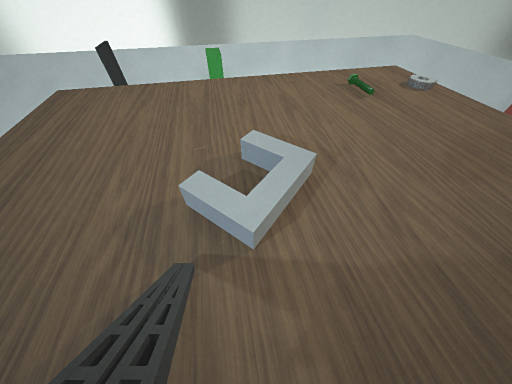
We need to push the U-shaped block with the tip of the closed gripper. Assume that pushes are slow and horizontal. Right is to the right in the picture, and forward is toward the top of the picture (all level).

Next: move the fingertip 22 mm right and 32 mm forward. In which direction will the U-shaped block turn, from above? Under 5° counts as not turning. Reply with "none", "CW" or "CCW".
none

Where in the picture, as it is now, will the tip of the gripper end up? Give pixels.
(232, 216)
